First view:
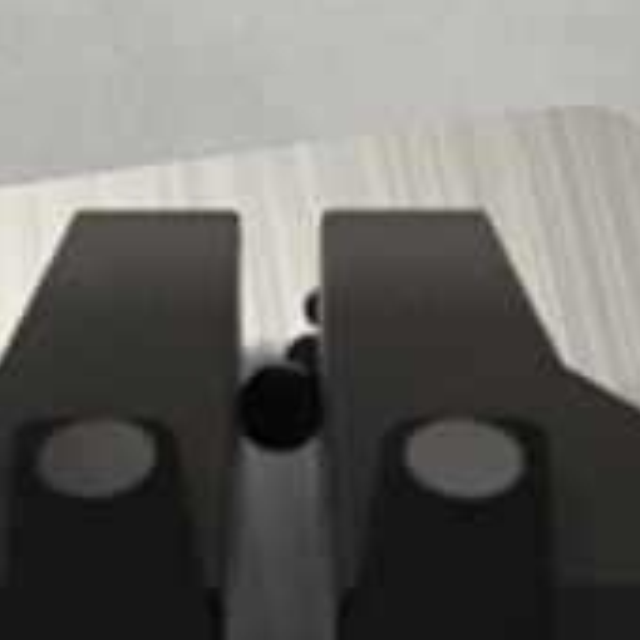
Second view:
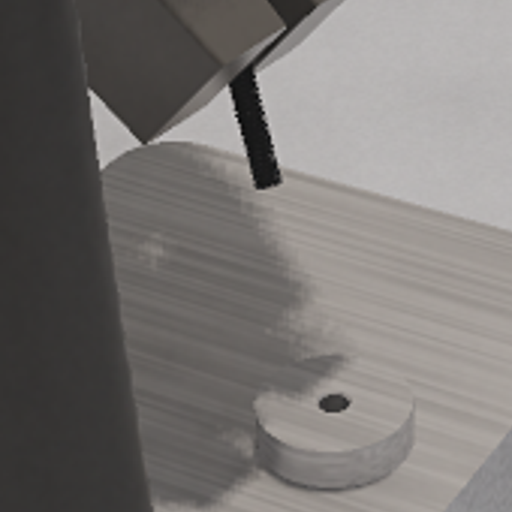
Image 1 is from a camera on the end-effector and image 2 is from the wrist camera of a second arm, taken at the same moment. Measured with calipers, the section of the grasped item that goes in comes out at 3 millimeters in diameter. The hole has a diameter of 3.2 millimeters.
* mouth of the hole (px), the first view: [325, 308]
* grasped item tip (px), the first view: [311, 354]
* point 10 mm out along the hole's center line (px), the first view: [329, 277]
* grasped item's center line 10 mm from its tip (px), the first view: [296, 380]
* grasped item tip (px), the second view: [268, 185]
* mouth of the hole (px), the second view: [333, 401]
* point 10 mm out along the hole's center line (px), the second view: [329, 322]
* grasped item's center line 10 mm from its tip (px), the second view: [243, 86]
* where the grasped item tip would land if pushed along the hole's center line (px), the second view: [283, 366]
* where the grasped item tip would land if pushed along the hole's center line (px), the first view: [305, 411]
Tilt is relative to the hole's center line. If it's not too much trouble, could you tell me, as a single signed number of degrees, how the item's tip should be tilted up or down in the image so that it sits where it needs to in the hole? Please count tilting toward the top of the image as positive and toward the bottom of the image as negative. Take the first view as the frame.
-20°
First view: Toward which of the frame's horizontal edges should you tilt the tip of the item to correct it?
Toward the bottom edge
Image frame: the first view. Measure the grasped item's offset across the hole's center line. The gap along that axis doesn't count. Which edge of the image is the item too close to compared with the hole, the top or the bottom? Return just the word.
bottom
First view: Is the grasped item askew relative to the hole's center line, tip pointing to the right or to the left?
right
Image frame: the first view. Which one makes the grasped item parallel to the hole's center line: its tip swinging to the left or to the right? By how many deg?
left, 6 degrees
